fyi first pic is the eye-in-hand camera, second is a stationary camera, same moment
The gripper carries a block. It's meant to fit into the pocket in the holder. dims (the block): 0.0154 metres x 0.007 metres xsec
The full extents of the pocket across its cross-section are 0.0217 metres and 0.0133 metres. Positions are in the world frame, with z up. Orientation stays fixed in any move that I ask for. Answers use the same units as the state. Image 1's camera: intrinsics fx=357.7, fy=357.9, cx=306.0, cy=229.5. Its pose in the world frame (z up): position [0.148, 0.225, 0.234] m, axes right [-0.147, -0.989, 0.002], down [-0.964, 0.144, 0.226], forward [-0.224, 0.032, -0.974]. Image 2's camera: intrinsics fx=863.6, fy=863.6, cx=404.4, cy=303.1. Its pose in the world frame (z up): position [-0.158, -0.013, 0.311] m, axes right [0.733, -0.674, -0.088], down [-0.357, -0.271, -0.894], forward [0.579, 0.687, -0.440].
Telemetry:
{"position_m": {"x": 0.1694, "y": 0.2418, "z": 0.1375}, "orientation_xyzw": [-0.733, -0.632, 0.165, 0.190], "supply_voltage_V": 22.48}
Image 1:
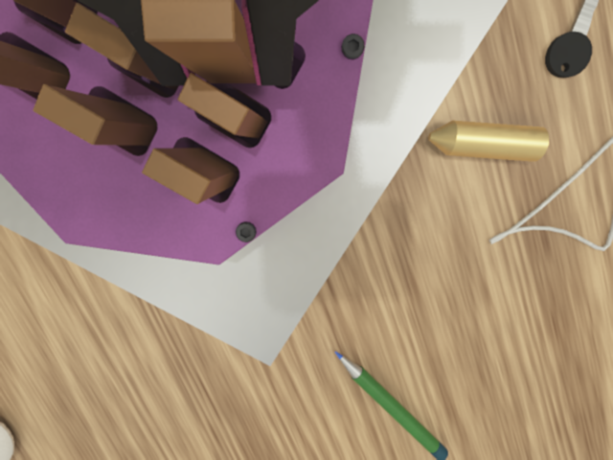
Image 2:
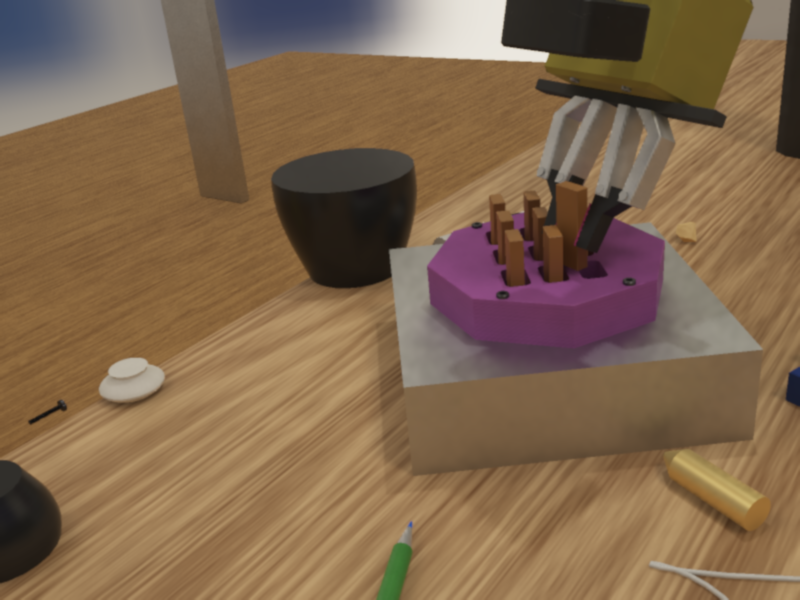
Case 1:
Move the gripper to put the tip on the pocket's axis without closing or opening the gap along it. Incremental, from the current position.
{"x": 0.0040, "y": -0.0090, "z": 0.0000}
